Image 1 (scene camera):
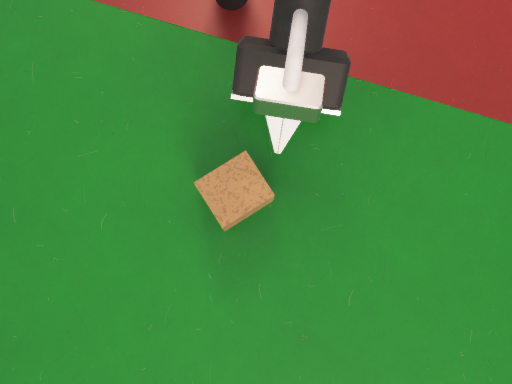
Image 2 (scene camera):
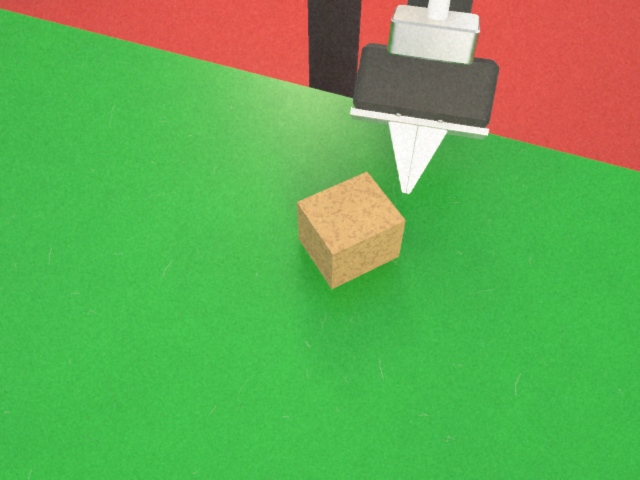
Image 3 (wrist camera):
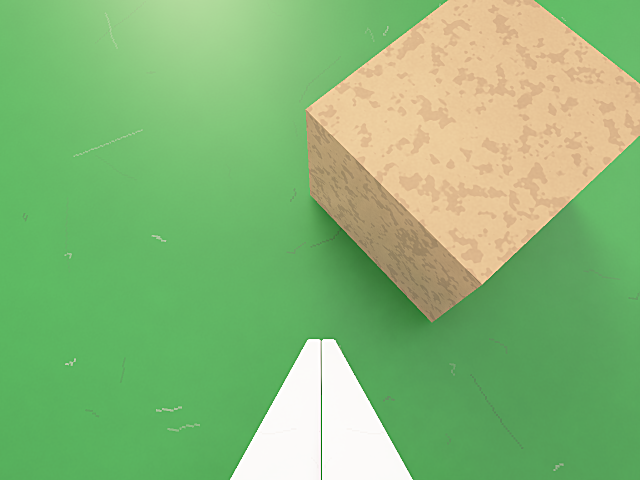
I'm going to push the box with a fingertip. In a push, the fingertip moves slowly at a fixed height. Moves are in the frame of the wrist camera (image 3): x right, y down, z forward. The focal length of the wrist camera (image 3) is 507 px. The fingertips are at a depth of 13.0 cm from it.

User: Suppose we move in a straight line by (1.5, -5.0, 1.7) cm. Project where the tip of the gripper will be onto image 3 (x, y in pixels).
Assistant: (373, 163)

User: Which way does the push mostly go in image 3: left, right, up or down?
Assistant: up

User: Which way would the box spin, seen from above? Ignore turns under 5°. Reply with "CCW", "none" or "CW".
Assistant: CW
